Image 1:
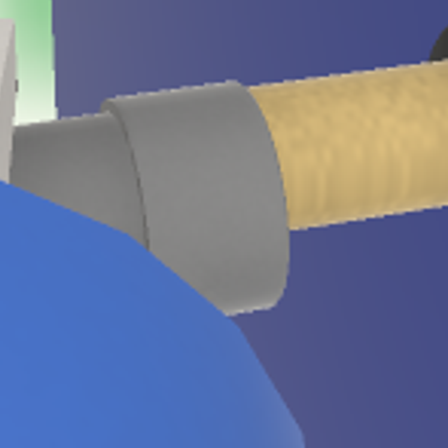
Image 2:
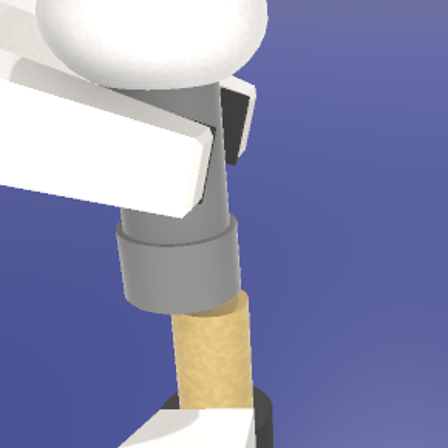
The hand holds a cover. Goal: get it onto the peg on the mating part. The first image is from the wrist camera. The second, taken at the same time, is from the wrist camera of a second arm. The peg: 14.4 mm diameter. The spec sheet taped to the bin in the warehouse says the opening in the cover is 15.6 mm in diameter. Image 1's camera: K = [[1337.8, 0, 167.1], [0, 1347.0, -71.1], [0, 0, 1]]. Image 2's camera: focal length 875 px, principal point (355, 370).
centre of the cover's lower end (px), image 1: (251, 192)
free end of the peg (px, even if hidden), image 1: (250, 161)
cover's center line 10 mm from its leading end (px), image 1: (150, 208)
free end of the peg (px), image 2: (209, 299)
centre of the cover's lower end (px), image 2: (183, 289)
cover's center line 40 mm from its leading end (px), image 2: (160, 65)
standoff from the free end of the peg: 1.5 mm
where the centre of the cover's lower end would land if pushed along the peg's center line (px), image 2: (184, 296)
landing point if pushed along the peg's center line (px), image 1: (266, 190)

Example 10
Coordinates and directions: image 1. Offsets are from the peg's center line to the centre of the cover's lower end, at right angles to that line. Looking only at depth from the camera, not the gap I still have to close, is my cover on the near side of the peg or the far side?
It's on the near side.

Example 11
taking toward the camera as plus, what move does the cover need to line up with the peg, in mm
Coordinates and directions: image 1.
-4.0 mm

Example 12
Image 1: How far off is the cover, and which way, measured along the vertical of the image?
2.9 mm toward the bottom

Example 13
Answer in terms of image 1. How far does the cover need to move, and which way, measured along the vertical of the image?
2.9 mm toward the top
